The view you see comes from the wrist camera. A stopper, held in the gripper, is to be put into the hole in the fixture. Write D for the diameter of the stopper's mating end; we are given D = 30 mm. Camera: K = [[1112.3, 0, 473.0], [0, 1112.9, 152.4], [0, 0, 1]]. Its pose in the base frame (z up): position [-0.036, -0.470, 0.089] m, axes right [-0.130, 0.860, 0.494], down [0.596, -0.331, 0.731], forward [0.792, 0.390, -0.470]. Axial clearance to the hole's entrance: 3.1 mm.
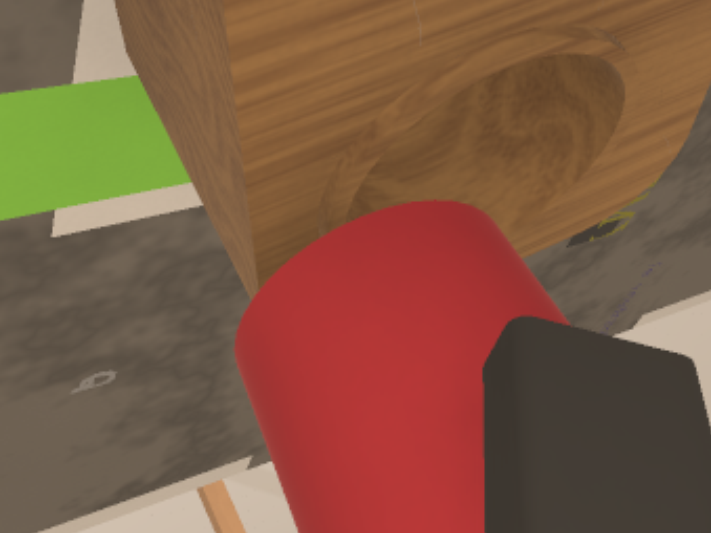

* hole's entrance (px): (490, 170)
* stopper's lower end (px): (374, 304)
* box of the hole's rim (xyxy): [345, 53, 624, 272]
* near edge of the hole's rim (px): (456, 93)
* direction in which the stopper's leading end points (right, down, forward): [-0.46, -0.67, 0.58]
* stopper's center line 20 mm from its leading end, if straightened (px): (476, 482)
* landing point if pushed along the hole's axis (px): (360, 279)
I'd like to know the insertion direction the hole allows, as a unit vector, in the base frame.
[0.00, 0.00, -1.00]
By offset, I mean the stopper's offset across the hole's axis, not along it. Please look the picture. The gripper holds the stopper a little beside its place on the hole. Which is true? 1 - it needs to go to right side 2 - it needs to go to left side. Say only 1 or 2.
1
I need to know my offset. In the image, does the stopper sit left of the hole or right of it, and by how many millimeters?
Left of it, 16.3 mm
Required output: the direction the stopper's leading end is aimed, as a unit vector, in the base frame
[0.12, 0.05, -0.99]
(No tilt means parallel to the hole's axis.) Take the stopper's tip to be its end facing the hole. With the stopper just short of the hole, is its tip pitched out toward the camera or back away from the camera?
Back away from the camera
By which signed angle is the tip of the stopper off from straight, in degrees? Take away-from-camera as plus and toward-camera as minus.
+7°
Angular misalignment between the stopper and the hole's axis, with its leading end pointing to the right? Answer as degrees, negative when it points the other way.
0
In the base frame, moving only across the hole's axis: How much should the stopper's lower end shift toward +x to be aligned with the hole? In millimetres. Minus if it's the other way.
-10.8
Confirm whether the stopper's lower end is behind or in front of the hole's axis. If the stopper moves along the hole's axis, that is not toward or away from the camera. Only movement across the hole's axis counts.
behind
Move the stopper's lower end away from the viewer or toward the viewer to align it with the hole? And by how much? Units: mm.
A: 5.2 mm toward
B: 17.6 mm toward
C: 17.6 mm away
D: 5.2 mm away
A
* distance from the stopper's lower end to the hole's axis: 17.1 mm
